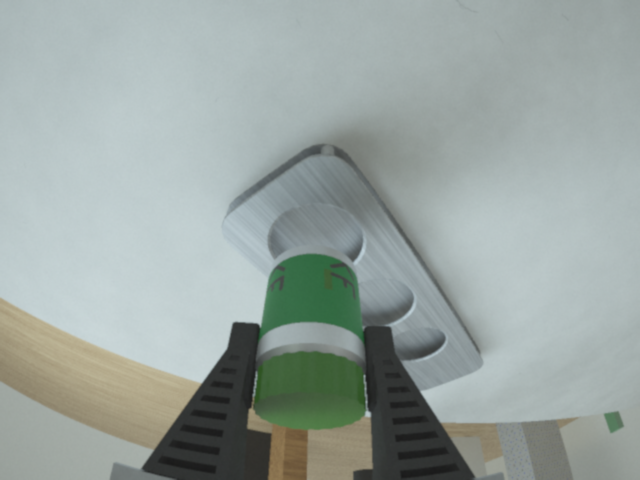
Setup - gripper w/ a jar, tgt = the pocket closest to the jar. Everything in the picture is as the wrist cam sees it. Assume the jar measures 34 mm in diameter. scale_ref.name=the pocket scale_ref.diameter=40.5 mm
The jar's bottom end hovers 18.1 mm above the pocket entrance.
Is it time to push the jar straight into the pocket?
Yes. It's lined up and straight, so slide it straight in.
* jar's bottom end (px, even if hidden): (313, 274)
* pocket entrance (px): (316, 244)
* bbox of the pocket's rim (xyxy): [270, 205, 363, 277]
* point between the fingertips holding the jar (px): (311, 331)
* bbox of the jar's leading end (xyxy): [275, 245, 351, 299]
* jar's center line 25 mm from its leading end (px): (311, 327)
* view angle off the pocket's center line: 40°
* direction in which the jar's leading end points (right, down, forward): [0.01, -0.63, 0.77]
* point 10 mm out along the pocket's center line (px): (316, 260)
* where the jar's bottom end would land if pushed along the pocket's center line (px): (314, 244)
